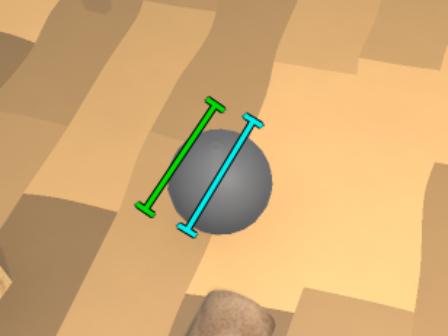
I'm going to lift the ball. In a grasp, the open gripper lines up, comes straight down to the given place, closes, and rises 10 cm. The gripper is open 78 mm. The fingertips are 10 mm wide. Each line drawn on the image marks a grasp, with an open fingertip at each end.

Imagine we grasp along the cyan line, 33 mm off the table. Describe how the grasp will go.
It's held firmly, and lifts cleanly.
